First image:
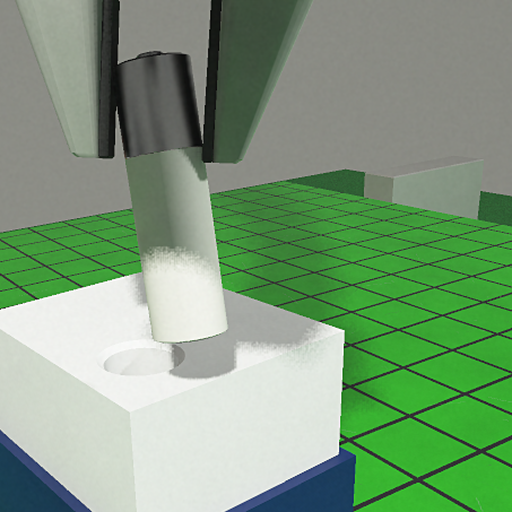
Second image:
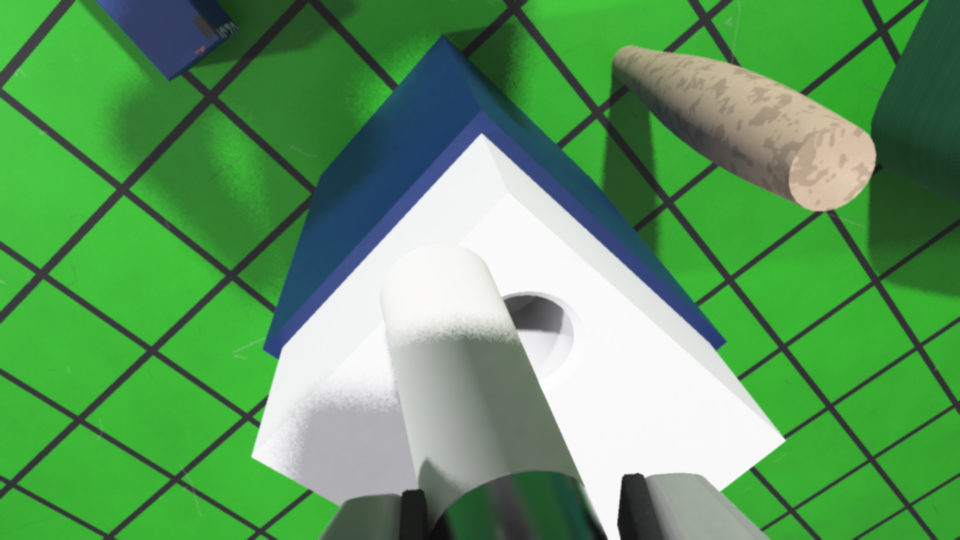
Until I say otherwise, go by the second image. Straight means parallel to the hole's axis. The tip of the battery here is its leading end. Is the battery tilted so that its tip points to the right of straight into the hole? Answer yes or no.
no
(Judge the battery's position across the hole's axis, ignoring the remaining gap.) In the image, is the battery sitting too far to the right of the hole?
No
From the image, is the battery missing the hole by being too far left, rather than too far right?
Yes
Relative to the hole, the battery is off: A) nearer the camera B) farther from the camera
A
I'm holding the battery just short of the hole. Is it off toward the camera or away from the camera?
It's off toward the camera.
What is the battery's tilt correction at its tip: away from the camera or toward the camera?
The tip needs 11° away from the camera.
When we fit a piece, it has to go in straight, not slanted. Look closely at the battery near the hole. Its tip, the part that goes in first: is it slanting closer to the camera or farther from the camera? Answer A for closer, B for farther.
A
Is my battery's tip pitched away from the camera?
No.
